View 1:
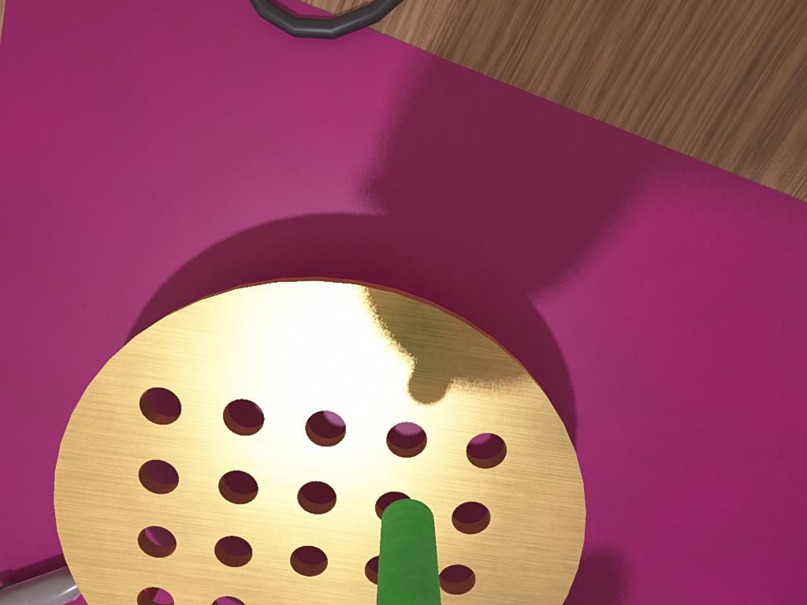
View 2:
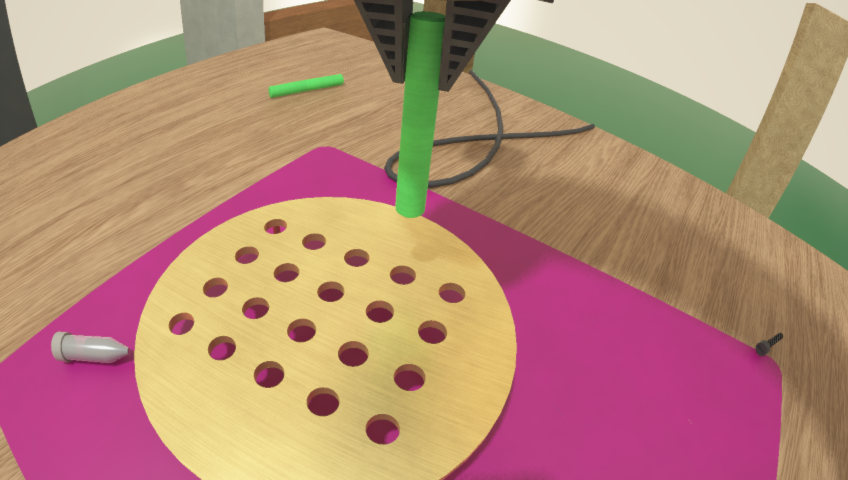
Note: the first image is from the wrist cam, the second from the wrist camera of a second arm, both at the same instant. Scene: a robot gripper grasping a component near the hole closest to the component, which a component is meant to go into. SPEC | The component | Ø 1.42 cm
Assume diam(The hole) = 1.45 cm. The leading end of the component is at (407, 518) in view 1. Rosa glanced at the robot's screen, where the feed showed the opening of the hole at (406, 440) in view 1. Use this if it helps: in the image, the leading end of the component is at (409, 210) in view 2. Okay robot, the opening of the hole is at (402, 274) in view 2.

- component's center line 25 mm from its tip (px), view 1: (408, 594)
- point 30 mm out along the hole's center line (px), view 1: (407, 494)
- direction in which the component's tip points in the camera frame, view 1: [0.00, -0.28, 0.96]
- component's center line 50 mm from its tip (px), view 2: (419, 116)
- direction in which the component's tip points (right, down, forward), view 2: [-0.10, 0.75, 0.65]
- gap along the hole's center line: 43.1 mm
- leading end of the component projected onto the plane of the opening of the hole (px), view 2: (404, 272)
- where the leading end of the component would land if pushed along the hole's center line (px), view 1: (406, 434)

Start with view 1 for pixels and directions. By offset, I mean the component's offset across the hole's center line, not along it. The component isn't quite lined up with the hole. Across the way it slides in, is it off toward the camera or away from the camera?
toward

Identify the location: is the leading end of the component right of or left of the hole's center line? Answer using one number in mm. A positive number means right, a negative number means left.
0.1

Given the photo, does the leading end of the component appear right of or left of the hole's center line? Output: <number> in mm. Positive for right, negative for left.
0.1

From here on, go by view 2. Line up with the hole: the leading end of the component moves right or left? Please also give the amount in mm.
left, 0.5 mm
